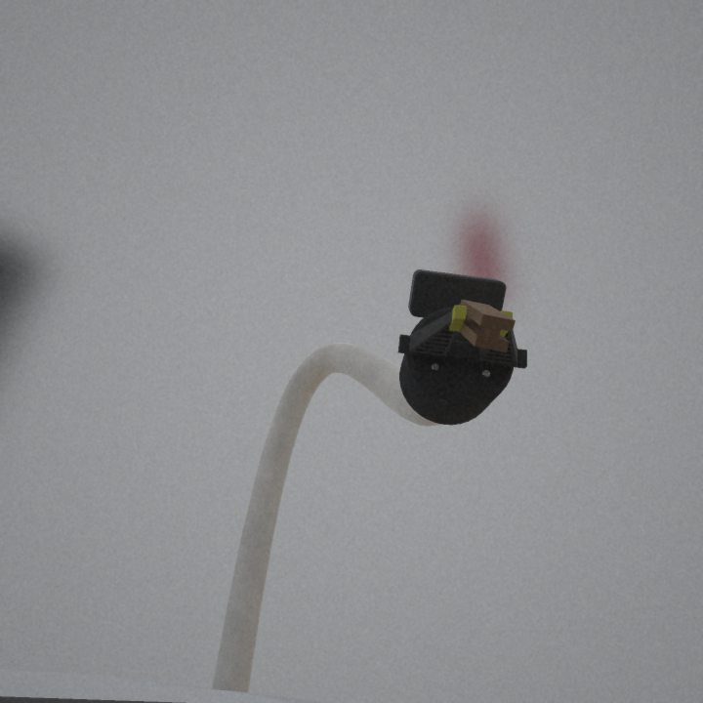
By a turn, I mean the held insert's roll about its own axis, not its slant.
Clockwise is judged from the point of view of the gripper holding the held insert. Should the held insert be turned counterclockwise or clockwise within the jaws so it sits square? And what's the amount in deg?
5° clockwise

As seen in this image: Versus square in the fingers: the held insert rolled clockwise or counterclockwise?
Clockwise

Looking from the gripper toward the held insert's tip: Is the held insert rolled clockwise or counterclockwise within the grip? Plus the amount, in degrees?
5° counterclockwise
